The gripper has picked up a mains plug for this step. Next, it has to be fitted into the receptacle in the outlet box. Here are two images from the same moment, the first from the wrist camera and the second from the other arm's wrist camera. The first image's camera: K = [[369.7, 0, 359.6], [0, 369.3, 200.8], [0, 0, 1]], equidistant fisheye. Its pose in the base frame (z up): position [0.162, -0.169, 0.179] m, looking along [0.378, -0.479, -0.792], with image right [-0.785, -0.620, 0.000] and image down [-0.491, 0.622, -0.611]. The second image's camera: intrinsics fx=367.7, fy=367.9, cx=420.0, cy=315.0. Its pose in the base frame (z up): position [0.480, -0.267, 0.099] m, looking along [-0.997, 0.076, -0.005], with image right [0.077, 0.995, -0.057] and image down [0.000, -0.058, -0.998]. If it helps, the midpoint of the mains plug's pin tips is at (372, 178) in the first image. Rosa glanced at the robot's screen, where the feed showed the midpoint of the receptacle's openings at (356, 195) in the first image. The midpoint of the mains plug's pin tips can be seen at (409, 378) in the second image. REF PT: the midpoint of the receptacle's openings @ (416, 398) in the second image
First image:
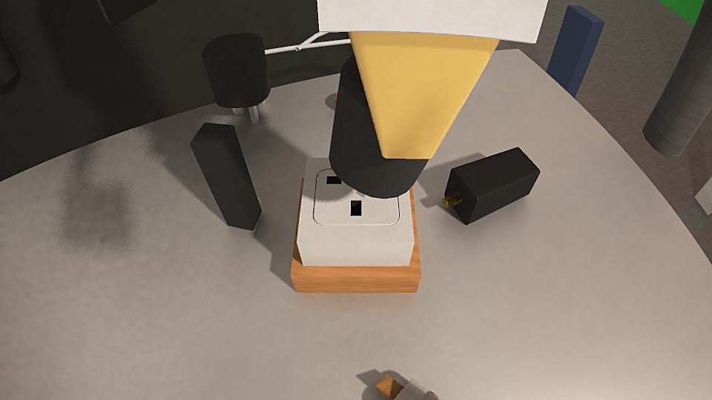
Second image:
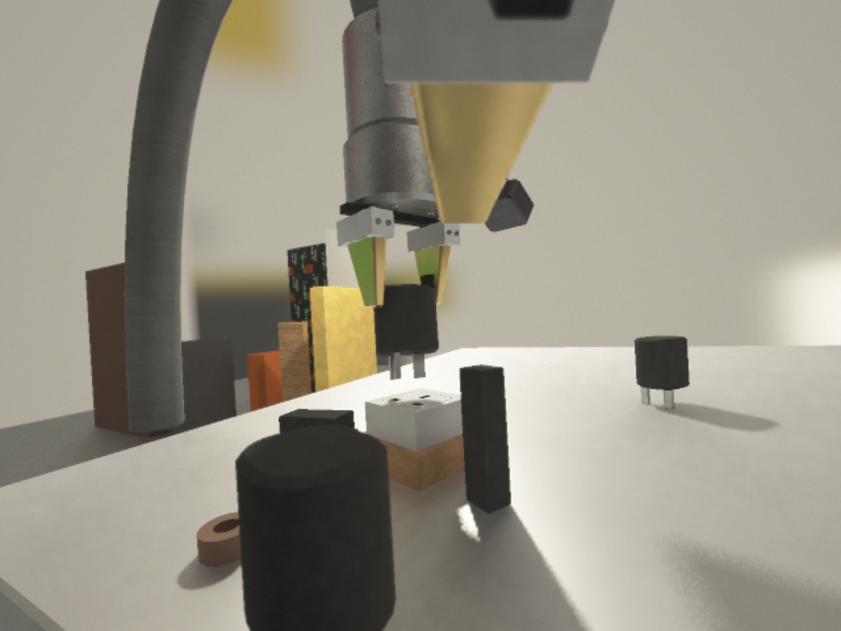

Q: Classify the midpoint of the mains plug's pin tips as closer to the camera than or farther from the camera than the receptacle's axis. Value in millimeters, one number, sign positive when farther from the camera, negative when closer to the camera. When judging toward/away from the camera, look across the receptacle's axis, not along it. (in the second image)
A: 5.9
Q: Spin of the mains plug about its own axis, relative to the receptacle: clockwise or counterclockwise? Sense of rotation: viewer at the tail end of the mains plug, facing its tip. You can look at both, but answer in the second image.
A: clockwise
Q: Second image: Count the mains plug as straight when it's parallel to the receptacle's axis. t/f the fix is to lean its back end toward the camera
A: true
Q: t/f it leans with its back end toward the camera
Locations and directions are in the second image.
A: false
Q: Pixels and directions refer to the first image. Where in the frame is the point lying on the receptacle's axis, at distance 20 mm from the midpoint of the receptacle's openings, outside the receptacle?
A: (355, 166)
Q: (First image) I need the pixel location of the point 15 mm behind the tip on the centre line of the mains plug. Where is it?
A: (379, 158)
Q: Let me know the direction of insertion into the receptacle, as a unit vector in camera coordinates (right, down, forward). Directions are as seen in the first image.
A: [0.00, 0.61, 0.79]
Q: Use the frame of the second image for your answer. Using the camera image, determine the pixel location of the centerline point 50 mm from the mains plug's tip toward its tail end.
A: (405, 308)
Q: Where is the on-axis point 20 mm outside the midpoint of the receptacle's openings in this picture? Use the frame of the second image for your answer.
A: (415, 369)
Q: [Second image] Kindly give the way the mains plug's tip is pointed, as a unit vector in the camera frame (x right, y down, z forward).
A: [0.06, 0.98, -0.19]
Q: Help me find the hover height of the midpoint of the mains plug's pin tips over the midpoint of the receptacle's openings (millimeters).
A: 12.9 mm
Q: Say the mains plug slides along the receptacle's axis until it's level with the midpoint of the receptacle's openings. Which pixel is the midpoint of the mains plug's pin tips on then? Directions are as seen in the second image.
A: (410, 397)
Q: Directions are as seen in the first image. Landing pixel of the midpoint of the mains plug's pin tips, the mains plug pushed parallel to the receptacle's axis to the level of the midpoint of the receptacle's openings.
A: (371, 196)
